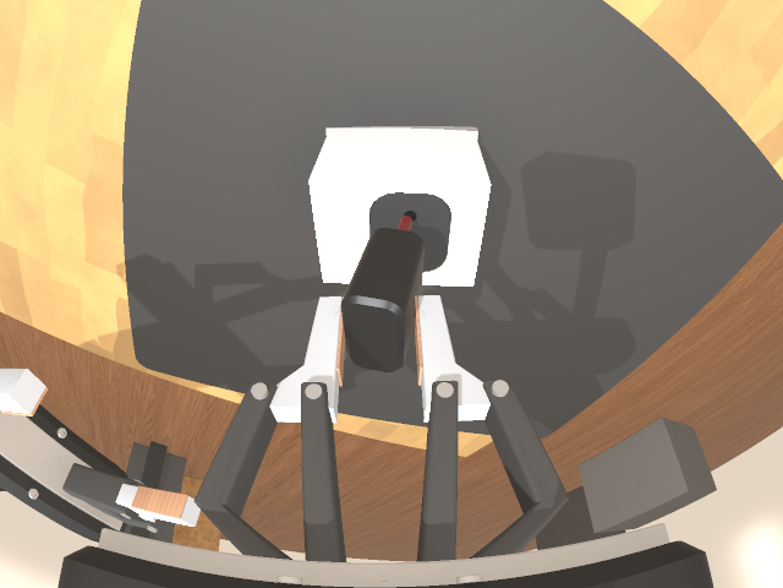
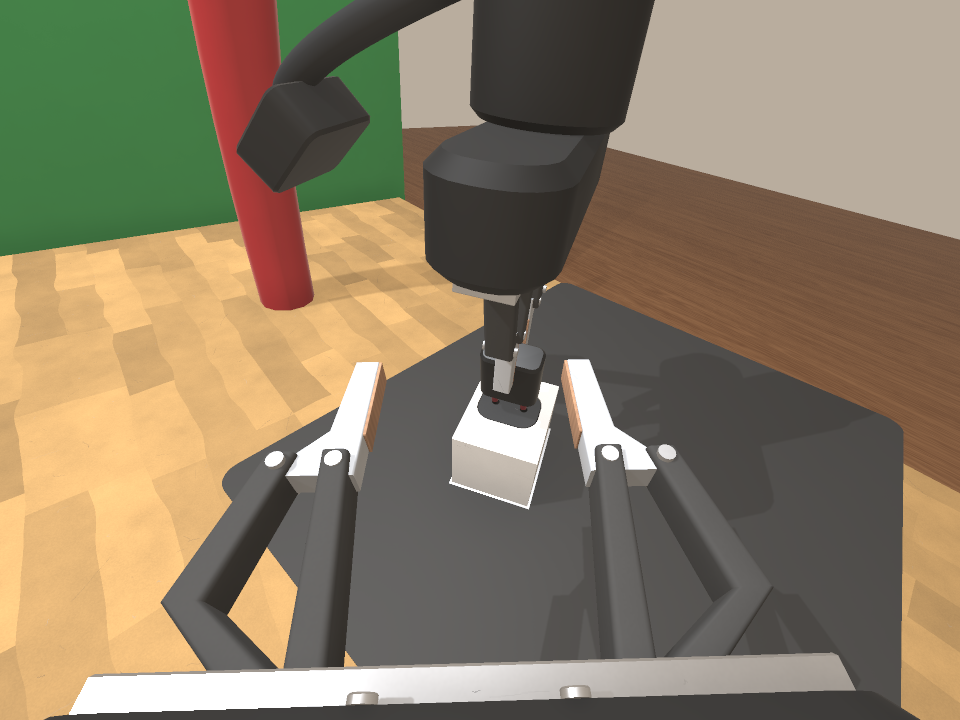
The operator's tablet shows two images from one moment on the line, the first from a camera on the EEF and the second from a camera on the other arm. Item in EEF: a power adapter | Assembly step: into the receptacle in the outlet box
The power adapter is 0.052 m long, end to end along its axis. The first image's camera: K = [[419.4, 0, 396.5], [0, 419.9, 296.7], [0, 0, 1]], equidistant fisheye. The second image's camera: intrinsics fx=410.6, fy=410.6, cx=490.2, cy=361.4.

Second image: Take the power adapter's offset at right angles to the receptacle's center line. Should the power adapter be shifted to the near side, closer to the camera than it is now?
No
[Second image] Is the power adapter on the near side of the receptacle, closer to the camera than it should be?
Yes
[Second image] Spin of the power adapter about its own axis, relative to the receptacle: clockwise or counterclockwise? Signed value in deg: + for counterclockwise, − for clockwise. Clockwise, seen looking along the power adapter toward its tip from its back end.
0
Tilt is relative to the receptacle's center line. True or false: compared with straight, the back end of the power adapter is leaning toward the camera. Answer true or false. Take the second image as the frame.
true
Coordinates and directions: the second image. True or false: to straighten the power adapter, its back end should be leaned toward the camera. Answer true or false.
false
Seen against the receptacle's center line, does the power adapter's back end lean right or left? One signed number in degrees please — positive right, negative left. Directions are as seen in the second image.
-2
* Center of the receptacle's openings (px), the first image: (409, 235)
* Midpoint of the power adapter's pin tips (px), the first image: (406, 239)
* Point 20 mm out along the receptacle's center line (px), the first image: (409, 268)
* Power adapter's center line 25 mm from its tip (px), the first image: (392, 281)
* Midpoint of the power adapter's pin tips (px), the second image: (508, 403)
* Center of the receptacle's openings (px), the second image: (509, 405)
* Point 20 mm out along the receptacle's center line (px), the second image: (512, 383)
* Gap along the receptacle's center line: 0.003 m
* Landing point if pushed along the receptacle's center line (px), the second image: (508, 406)
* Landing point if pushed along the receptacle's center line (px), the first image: (406, 234)
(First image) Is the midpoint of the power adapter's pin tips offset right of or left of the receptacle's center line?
Left
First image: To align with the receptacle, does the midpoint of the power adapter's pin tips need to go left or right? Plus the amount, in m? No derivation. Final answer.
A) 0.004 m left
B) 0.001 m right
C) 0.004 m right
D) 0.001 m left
B
